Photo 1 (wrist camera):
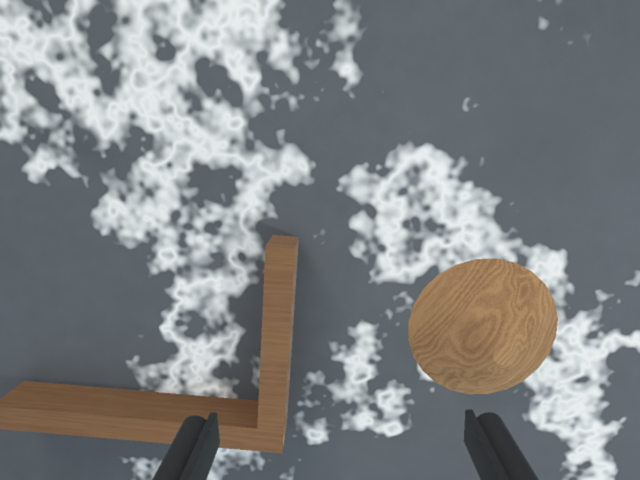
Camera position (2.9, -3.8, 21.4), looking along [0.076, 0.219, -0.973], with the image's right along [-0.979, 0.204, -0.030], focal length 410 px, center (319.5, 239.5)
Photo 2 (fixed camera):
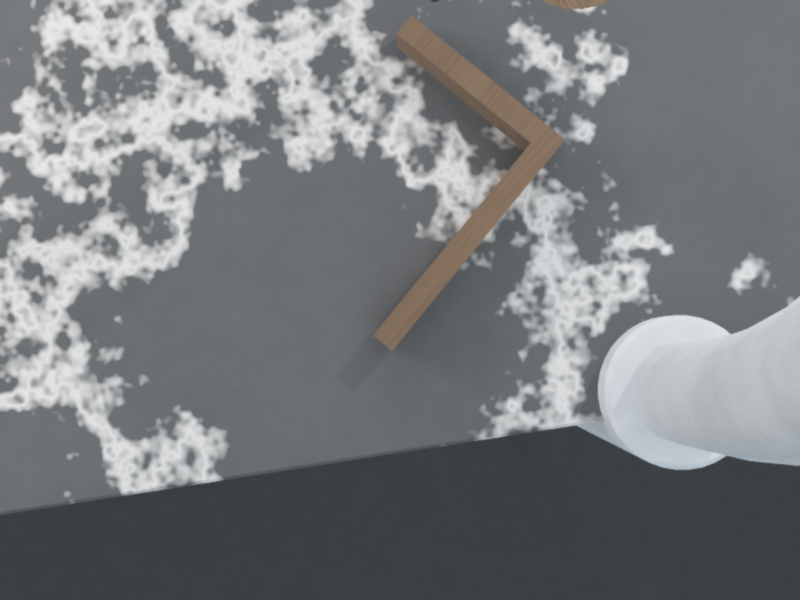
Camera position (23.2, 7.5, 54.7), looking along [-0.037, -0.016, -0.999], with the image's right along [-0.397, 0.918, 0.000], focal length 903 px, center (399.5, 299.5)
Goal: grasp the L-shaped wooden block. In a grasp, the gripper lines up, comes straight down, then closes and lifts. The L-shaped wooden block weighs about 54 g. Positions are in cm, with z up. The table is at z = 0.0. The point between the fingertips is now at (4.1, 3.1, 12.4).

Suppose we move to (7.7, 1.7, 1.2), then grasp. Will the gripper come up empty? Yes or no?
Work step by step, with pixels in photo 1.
Open fingertips: (203, 271) and (322, 268)
Their height above the table: 1.2 cm
Way in: clear.
The fingers overlap it by 1.2 cm from their tips.
Width at the pads: 1.4 cm
Once gripped, the pads press on it head-on.
Weight: about 54 g
Center of mass: (196, 384), 8.4 cm horizontally from the middle of where it's gripped
The pads can hold that.
Answer: No

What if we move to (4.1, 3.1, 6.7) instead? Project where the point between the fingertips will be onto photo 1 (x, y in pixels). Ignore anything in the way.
(337, 328)

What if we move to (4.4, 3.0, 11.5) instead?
(325, 402)
